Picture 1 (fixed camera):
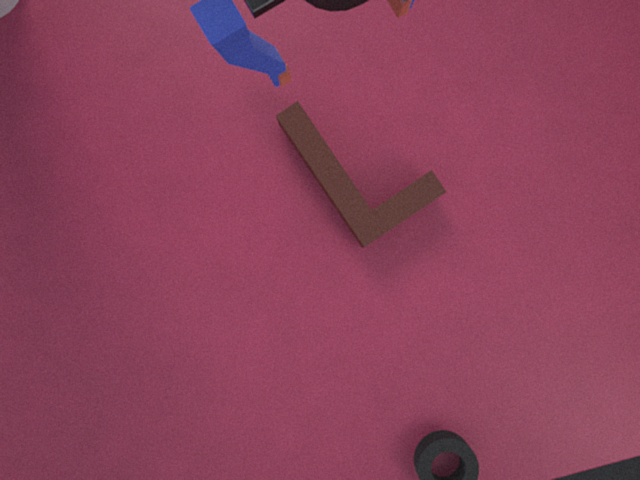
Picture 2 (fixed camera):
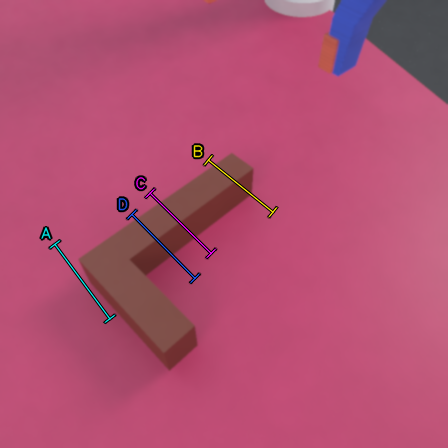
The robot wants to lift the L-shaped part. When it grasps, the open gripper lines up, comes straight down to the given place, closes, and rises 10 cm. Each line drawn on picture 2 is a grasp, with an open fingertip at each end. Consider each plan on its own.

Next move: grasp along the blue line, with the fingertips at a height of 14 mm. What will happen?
It's held firmly, and lifts cleanly.

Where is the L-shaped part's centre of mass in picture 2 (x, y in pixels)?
(167, 248)

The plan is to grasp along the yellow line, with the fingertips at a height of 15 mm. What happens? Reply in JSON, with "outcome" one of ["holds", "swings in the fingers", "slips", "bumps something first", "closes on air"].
{"outcome": "holds"}

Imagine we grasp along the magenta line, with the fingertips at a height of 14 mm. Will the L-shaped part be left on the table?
No
